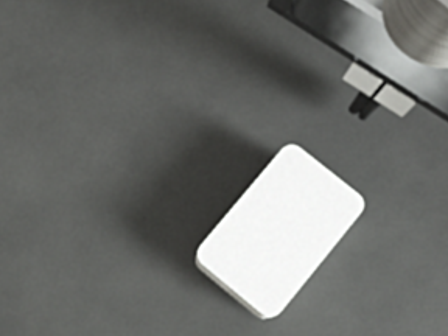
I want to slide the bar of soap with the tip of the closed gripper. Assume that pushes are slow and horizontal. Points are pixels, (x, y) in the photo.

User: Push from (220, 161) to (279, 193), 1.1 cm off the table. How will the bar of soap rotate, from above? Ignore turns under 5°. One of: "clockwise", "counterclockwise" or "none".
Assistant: clockwise
